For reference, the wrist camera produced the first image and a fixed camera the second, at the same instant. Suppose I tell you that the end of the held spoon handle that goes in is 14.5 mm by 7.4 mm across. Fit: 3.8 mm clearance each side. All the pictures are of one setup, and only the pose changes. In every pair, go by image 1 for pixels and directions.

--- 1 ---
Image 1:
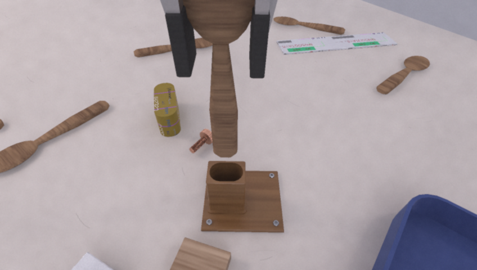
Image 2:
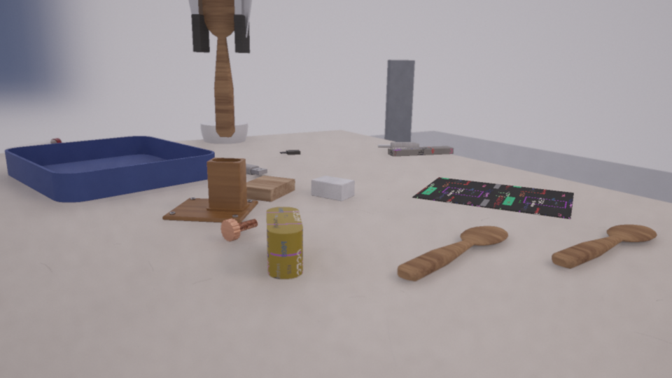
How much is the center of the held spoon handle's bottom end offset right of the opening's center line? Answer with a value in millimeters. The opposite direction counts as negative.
0.0

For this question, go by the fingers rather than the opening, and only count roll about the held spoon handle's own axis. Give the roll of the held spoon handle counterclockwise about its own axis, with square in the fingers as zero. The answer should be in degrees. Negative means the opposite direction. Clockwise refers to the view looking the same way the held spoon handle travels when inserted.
0.0

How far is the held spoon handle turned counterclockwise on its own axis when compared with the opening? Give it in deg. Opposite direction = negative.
0.0

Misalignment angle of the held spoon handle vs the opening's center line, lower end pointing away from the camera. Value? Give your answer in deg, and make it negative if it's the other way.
0.0
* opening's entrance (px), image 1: (226, 171)
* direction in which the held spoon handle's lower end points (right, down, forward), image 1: [-0.01, 0.69, 0.73]

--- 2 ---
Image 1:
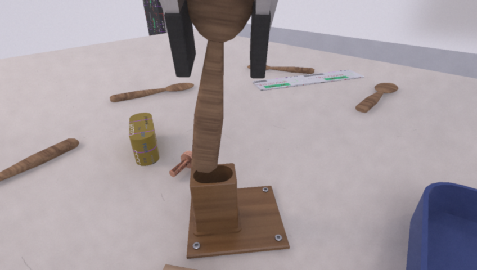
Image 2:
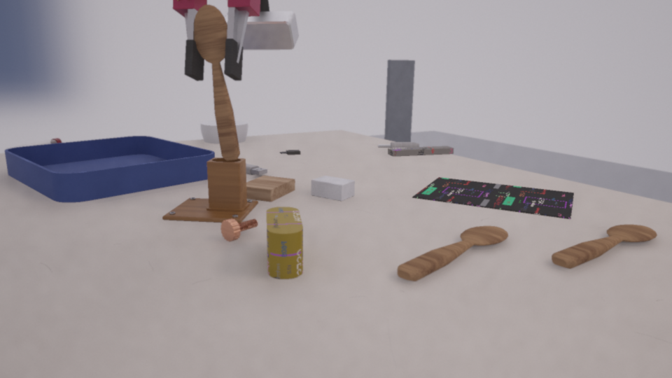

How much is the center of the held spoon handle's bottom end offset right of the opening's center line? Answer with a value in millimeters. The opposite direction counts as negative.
-4.9

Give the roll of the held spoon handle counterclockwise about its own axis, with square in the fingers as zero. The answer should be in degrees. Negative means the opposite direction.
-0.4

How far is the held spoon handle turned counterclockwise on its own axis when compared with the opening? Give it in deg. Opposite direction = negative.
-6.5

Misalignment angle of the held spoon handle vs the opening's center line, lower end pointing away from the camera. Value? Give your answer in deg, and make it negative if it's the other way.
5.0
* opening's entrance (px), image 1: (213, 173)
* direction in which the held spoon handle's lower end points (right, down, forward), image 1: [-0.14, 0.82, 0.56]

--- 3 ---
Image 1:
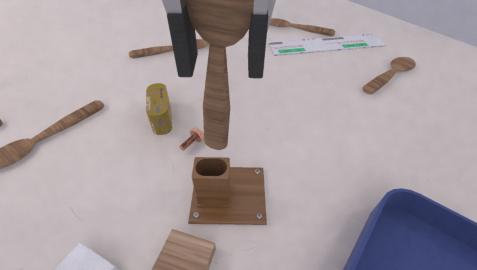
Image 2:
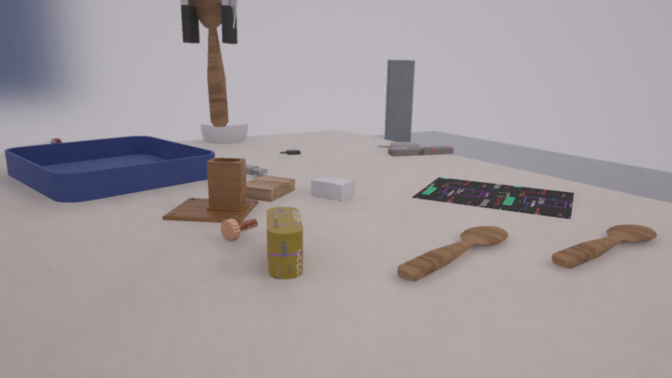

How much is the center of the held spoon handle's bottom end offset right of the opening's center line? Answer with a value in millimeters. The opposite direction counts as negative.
4.4

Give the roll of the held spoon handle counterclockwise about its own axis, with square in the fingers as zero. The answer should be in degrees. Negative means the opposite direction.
-13.9

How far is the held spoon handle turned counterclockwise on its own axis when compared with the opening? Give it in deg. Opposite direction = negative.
-13.7

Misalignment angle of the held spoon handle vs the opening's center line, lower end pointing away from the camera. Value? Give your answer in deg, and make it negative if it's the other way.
6.3
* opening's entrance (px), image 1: (211, 167)
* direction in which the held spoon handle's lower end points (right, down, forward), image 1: [-0.08, 0.61, 0.79]

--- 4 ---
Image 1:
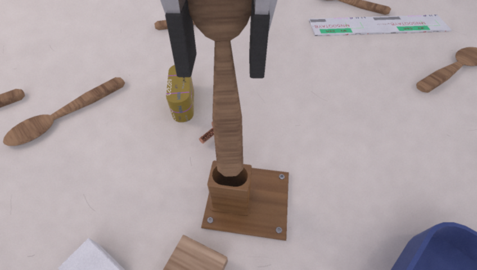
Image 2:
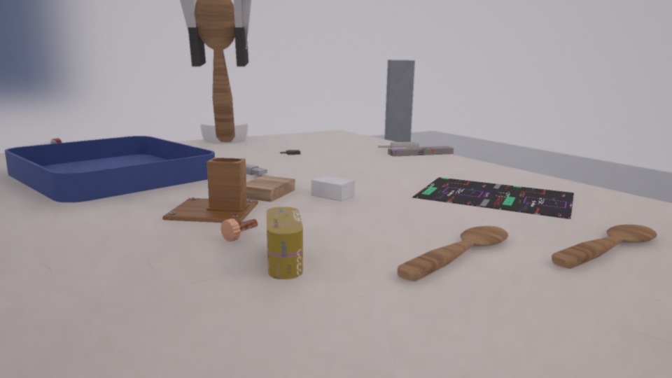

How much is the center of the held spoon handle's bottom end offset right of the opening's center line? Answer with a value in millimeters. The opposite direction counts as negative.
0.5

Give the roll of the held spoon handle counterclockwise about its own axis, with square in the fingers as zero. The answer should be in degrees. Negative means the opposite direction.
3.0

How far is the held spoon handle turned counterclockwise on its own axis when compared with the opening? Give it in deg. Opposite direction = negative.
11.1

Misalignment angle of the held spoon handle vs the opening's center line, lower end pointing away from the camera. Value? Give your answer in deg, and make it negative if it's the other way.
-21.4
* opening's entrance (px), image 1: (229, 174)
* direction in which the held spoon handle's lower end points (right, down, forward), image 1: [0.03, 0.85, 0.53]
